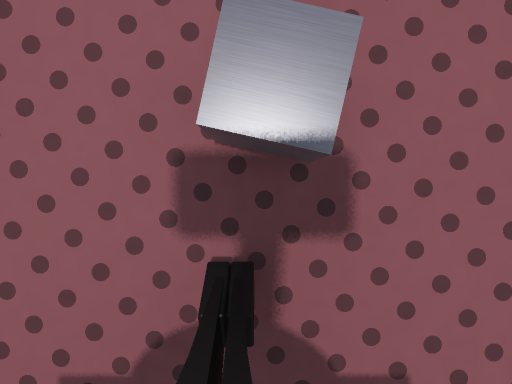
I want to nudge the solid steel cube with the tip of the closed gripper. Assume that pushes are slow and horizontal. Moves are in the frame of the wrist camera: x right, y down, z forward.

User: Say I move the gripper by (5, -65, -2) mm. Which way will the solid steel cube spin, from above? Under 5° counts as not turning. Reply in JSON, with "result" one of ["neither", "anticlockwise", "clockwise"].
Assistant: {"result": "clockwise"}

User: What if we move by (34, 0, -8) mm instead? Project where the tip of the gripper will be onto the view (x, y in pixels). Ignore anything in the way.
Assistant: (332, 283)
